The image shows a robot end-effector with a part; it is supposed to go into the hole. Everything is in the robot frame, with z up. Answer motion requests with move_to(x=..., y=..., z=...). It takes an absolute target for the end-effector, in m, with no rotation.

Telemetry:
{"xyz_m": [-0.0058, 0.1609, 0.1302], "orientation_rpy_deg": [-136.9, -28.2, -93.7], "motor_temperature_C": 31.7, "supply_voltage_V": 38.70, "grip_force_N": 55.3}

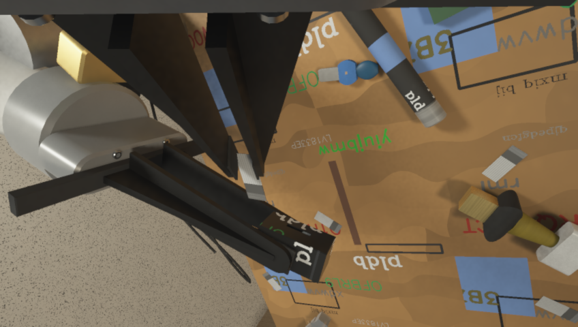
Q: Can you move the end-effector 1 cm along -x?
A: move_to(x=-0.0158, y=0.1609, z=0.1302)
